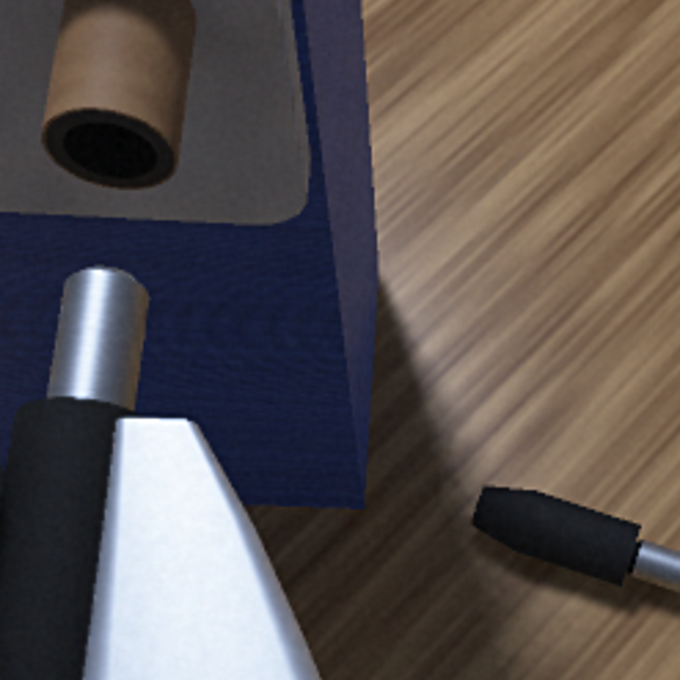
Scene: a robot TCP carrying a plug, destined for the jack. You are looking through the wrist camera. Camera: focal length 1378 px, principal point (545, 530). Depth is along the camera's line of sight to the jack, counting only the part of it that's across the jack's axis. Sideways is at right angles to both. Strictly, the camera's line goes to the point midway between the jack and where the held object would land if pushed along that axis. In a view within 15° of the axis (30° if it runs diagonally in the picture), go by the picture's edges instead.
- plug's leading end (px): (108, 281)
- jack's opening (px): (110, 150)
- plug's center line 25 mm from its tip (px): (57, 635)
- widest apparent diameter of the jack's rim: 96 px
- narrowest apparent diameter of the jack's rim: 53 px
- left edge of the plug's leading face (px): (79, 275)
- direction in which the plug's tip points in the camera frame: [0.01, -0.93, 0.37]
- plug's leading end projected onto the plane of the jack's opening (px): (123, 183)
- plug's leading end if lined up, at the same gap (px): (95, 251)
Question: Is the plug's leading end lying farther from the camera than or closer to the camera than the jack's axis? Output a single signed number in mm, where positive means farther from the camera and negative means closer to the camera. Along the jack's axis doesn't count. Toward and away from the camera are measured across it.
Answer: 3.5
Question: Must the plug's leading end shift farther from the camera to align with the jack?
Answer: no
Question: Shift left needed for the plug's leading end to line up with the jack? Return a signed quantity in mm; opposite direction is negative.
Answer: 1.1
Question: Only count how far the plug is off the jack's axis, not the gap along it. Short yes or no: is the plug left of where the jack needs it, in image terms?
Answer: No
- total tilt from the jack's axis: 0°
